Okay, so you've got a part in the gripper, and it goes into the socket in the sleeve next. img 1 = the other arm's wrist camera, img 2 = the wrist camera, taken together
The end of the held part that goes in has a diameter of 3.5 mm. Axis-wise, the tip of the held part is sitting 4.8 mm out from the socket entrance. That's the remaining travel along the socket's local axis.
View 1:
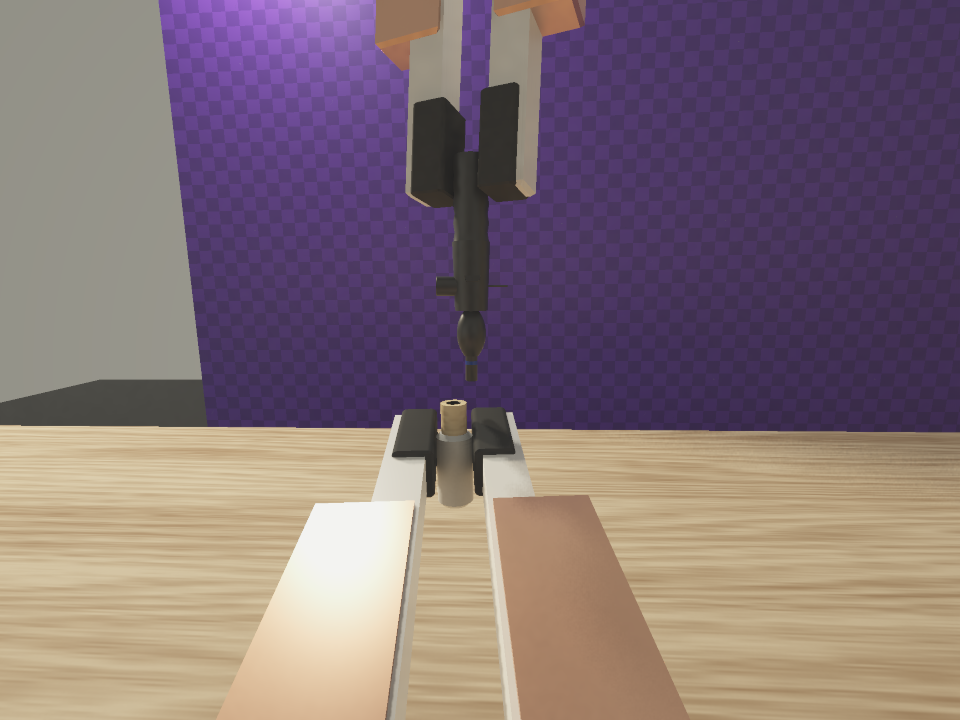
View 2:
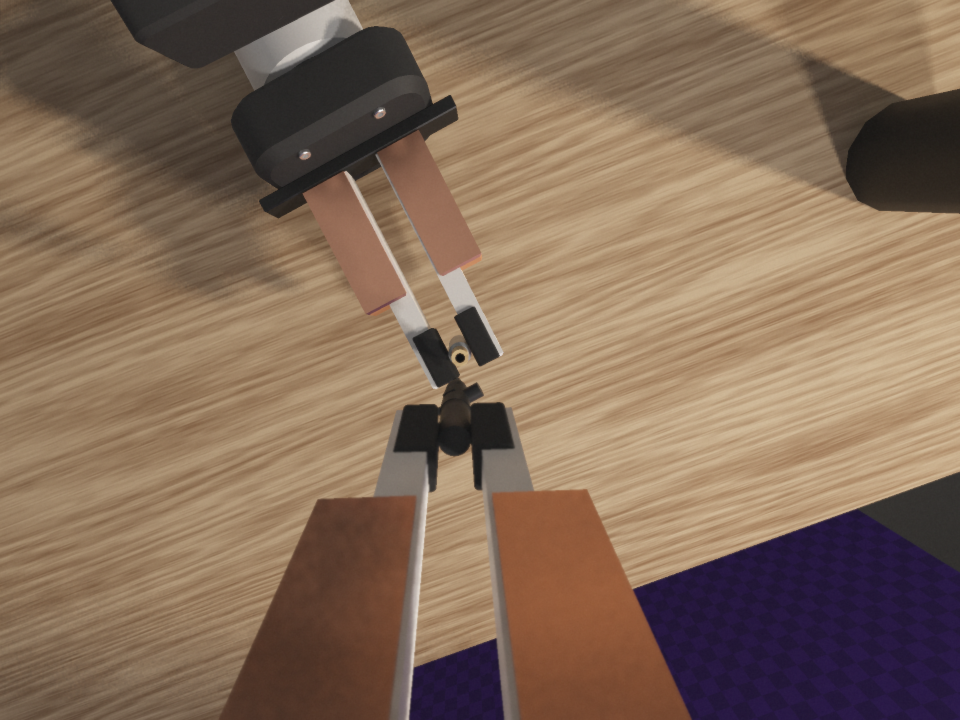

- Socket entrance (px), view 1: (453, 402)
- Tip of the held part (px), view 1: (471, 380)
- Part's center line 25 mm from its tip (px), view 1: (471, 294)
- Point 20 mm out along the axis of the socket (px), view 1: (451, 331)
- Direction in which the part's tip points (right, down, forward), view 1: [0.00, 0.99, 0.16]
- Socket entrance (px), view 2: (460, 358)
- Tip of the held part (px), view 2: (456, 381)
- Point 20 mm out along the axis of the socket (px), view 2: (460, 369)
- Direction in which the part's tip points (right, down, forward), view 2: [-0.04, -0.22, 0.97]
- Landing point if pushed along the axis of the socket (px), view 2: (456, 378)
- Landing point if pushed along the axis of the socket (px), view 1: (471, 396)
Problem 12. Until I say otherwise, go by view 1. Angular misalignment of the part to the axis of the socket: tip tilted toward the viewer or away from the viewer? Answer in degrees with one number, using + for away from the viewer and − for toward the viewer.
0
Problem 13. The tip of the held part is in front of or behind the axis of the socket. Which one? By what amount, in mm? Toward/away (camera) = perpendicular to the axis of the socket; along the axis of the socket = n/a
7.3 mm behind
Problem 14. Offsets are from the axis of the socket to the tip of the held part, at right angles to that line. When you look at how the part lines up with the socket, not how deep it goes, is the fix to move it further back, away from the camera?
No
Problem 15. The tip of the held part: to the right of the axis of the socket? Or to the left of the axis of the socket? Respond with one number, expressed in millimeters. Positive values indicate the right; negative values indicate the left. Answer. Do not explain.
5.3
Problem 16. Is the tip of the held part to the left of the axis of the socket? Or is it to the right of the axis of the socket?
Right
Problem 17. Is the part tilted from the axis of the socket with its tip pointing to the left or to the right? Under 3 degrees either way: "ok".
ok
